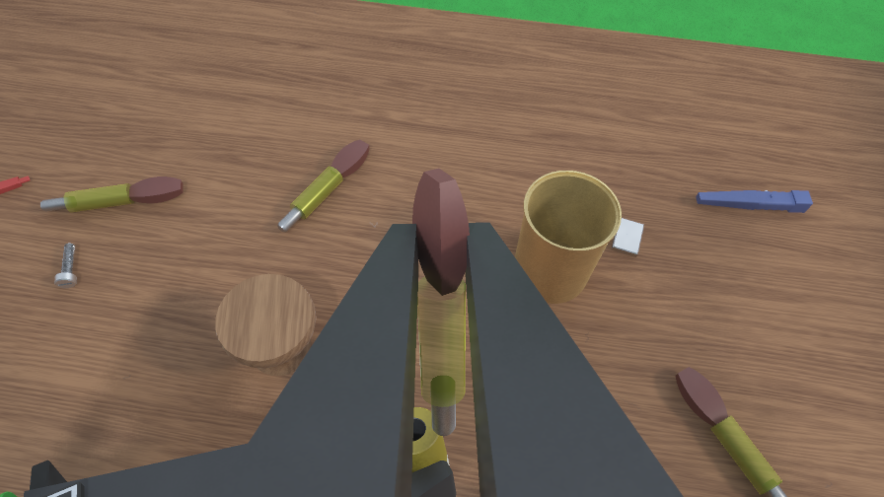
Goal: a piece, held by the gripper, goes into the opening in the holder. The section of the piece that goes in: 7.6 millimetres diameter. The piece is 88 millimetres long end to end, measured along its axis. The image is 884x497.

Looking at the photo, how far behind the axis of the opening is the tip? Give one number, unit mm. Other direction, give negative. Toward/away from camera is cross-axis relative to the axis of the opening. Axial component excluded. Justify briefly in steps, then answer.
Tip at x=443, y=428, opening at x=412, y=429
Gap along the axis ≈ 4.0 mm
Pushed straight in, it lands at x=445, y=436
Its miss has a component of 15.6 px toward the viewer
Scale that way ≈ 2.56 px/mm
Offset = 15.6 / 2.56 = 6.1 mm
Final answer: -6.1
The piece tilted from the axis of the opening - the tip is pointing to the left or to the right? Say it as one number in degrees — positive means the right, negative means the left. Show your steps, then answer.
Tip at x=443, y=428
50 mm back along its center line: x=441, y=300
If it were straight, that would be at x=417, y=317
The difference has a component of 28.1 px to the right
At about 3.64 px/mm, that's 28.1 / 3.64 = 7.7 mm
Its rear end leans asin(7.7 / 50) = 9° that way, so its tip points to the left
Final answer: -9
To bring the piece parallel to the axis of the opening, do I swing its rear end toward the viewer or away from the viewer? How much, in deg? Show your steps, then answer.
Tip at x=443, y=428
50 mm back along its center line: x=441, y=300
If it were straight, that would be at x=417, y=317
The difference has a component of 12.3 px away from the viewer
At about 2.5 px/mm, that's 12.3 / 2.5 = 4.9 mm
Its rear end leans asin(4.9 / 50) = 6° that way, so its tip points toward the viewer
Final answer: Toward, 6 deg
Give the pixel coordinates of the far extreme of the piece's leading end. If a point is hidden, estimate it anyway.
x=441, y=421
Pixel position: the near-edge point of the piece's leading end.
x=446, y=435
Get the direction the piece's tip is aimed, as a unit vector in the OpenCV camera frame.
[0.01, 0.86, 0.50]
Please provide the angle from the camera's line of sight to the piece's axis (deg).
43 deg
